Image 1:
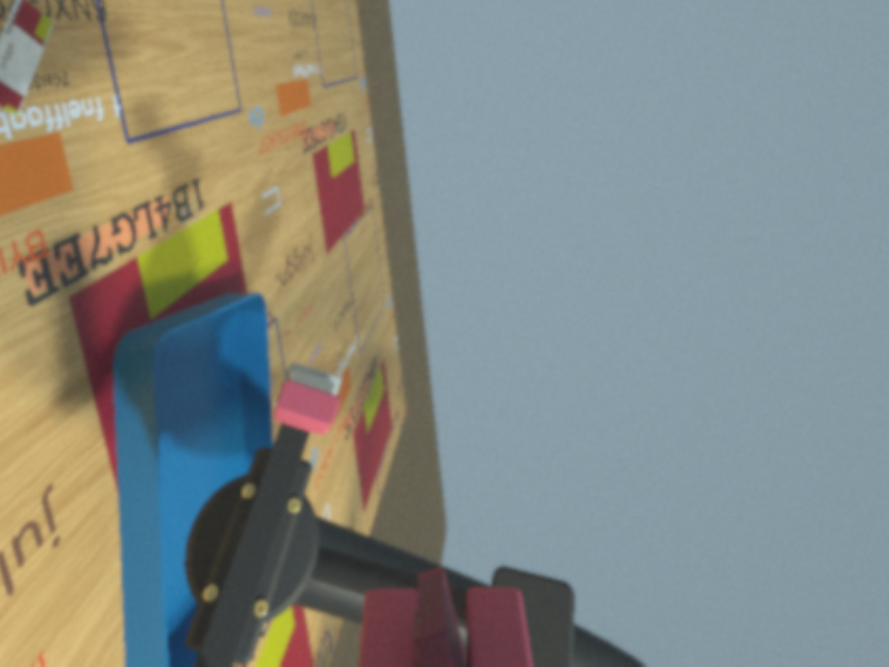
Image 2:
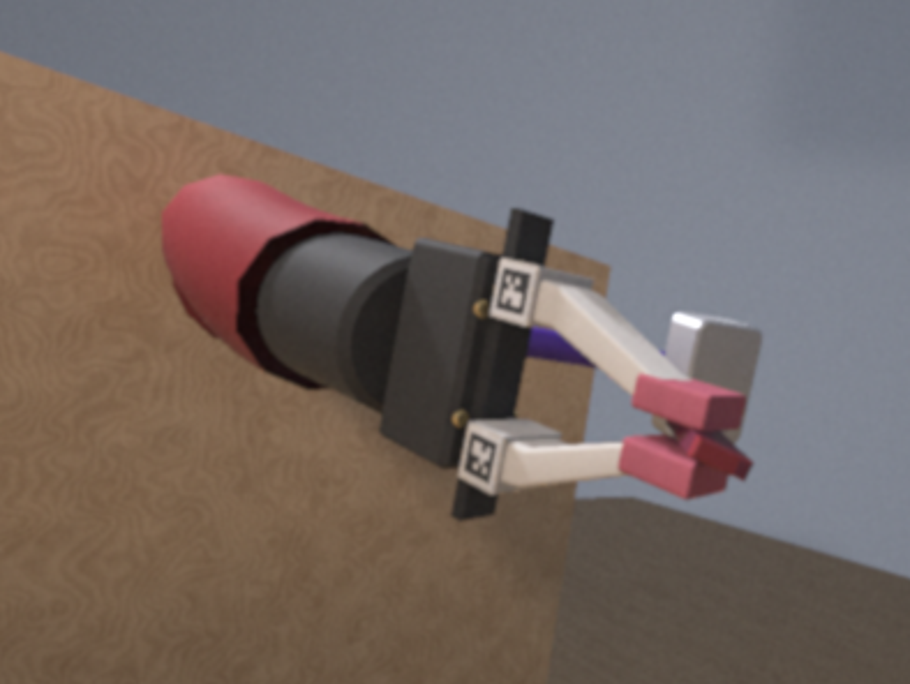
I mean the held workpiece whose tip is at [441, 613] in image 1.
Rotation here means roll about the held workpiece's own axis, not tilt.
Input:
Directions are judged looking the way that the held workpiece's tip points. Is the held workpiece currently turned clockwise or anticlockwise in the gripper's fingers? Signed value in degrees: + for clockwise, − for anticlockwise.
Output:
-15
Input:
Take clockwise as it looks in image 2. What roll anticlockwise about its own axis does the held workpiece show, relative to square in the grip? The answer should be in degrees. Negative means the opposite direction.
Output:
-15
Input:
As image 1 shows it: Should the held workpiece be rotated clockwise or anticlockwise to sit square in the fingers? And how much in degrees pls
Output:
15° clockwise
